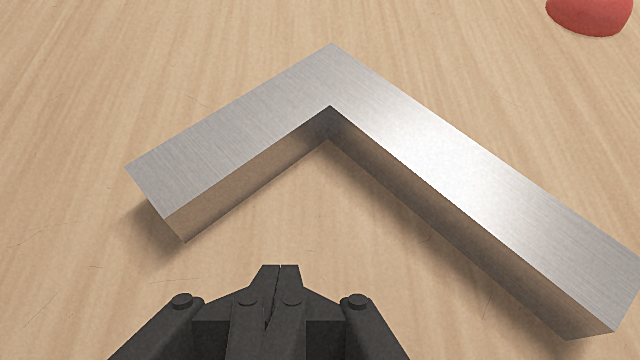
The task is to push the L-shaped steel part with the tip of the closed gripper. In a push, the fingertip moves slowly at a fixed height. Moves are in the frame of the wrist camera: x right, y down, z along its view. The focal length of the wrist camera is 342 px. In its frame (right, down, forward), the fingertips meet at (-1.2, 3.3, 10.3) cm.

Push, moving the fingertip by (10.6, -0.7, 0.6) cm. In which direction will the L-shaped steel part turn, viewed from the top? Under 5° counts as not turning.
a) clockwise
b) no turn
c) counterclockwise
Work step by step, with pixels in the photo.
The push goes from (280, 289) to (616, 262).
In the photo, it goes mostly right.
The center of mass is at (363, 161). Projected to the push's height, it's at (365, 152).
The push's line passes below the center of mass.
Pushing right, below the center of mass, turns it counterclockwise.
Answer: c

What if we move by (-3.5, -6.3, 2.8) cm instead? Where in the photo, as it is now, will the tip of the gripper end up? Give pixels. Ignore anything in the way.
(199, 101)
